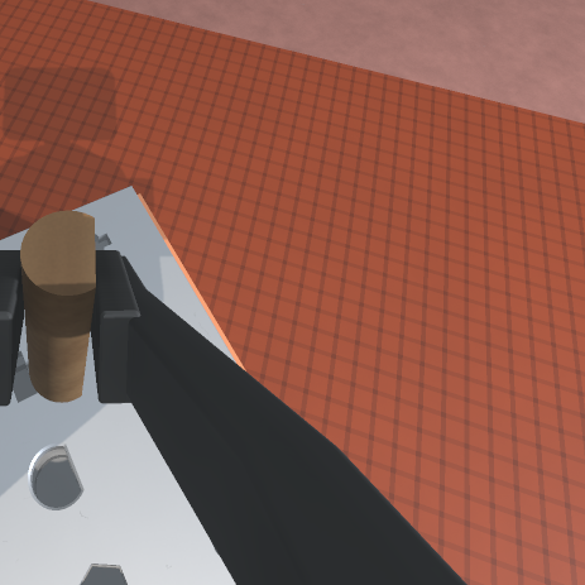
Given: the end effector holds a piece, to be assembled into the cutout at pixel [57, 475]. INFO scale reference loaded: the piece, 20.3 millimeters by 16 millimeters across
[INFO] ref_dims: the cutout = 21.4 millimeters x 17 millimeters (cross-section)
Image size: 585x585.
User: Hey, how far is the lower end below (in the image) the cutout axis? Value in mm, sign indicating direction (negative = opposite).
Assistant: -17
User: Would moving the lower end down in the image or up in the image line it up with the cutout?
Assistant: Down
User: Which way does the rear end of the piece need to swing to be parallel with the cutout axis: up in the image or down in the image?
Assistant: Down
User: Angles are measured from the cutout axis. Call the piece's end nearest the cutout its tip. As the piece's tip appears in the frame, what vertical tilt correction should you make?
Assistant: Tip tilted up
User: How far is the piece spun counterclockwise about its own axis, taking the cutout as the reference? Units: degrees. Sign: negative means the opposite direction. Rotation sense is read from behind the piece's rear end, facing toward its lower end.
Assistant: -24
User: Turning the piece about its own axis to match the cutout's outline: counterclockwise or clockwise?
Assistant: Counterclockwise
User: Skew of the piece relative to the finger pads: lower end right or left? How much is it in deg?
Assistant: 0°
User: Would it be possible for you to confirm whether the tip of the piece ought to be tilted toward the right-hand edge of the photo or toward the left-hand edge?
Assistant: It ought to be tilted toward the right-hand edge.
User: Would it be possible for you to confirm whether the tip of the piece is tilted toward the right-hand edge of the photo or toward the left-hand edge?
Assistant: It is tilted toward the left-hand edge.
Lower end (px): (62, 367)
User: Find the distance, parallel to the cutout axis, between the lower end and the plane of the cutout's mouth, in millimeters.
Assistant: Unclear when looking along the axis: roughly 57 to 86 mm. A look from the side would settle it.
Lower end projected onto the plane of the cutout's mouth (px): (73, 428)
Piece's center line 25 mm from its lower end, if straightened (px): (57, 340)
